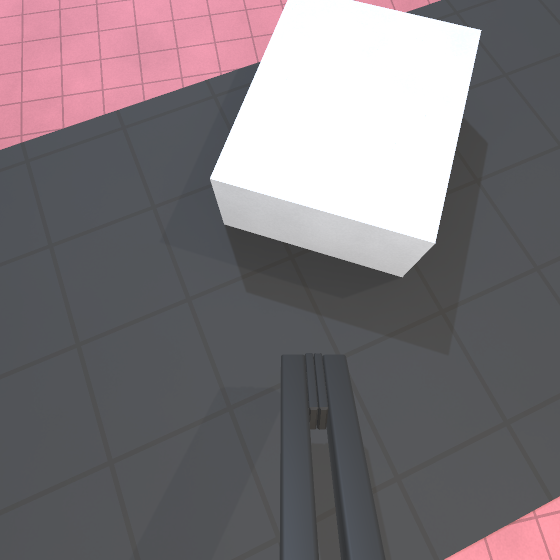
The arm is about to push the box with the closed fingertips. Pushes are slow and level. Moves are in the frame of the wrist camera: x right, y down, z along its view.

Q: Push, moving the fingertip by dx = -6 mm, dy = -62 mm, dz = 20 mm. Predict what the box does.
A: It slides, and turns clockwise by about 5° (seen from above).

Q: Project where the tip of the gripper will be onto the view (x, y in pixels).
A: (290, 179)

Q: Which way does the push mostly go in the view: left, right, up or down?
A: up

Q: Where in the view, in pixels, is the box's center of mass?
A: (347, 131)

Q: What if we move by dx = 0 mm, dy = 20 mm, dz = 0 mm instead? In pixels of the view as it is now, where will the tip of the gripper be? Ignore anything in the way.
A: (312, 427)
